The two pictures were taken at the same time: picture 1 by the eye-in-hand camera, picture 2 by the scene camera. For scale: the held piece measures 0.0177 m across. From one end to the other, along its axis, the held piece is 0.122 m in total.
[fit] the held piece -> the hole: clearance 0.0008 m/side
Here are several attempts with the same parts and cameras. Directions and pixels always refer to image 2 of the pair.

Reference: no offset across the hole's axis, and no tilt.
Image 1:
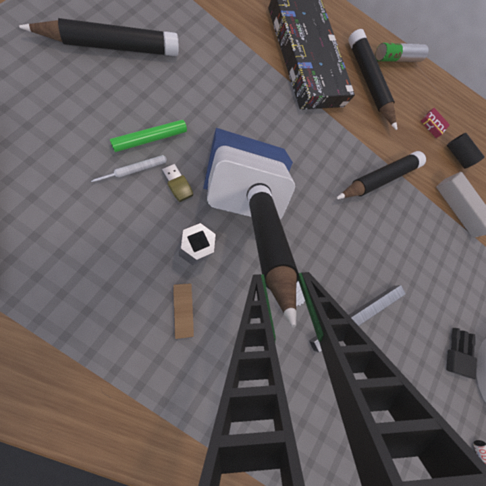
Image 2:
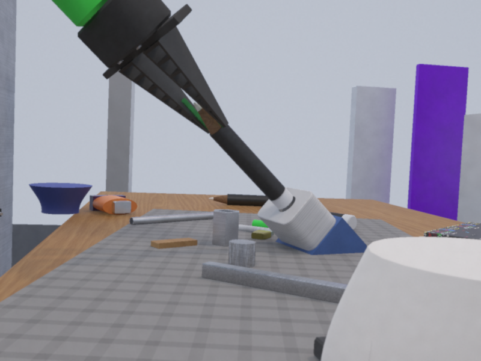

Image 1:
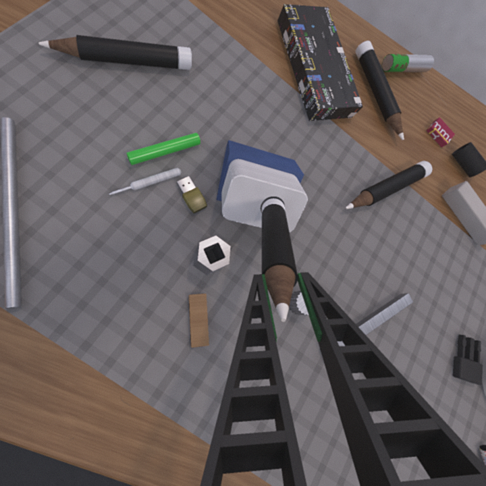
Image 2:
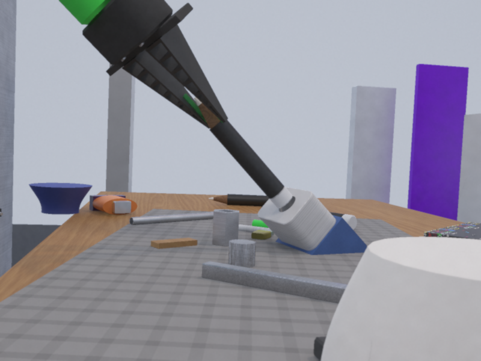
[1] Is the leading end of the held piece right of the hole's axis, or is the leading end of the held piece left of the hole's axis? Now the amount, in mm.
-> 0.0 mm

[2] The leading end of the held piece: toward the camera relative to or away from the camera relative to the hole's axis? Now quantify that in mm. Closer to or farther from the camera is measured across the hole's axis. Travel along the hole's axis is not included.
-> toward, 0.1 mm

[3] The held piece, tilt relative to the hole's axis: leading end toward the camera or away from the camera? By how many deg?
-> toward, 10 degrees
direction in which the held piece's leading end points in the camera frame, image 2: [0.65, 0.74, 0.18]
